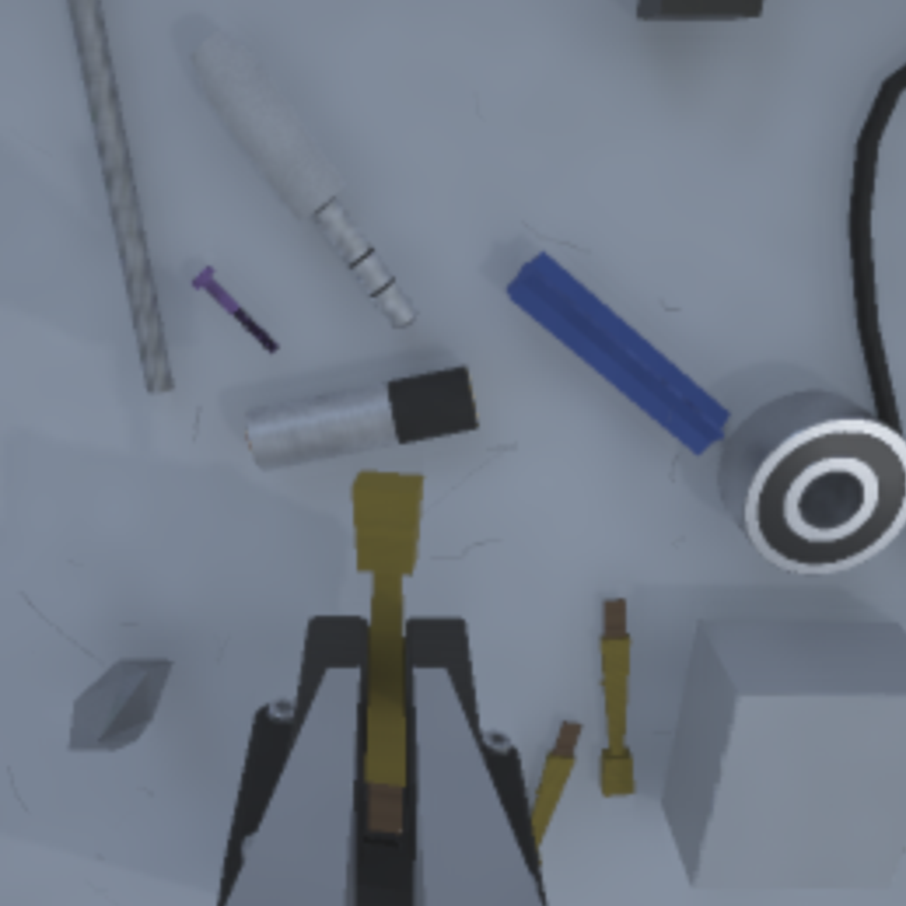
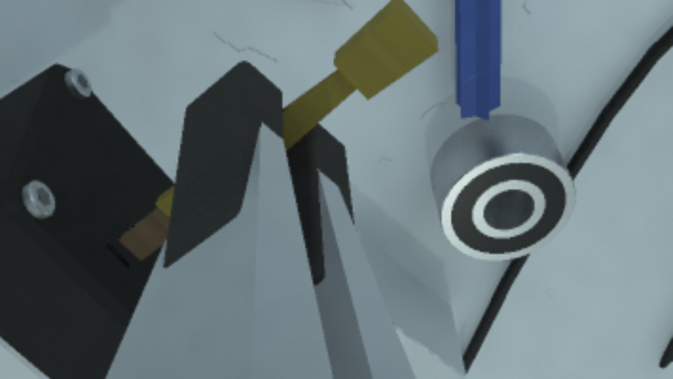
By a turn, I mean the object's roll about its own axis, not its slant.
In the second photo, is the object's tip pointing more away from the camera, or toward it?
Away
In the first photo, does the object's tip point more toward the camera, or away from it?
Away
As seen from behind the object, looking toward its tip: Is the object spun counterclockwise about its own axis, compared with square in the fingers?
No
